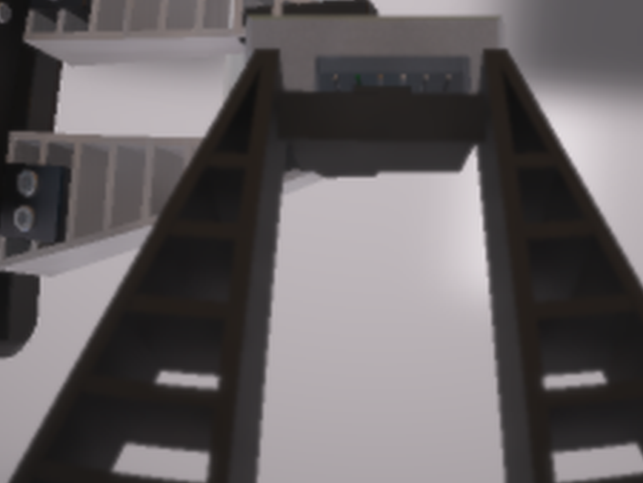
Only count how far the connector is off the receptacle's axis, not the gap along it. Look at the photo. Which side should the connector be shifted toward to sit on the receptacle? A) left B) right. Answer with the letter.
B
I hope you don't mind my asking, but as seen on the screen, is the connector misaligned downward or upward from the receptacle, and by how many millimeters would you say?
Downward, 15 mm
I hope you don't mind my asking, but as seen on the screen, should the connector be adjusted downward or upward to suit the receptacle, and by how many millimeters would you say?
Upward, 15 mm
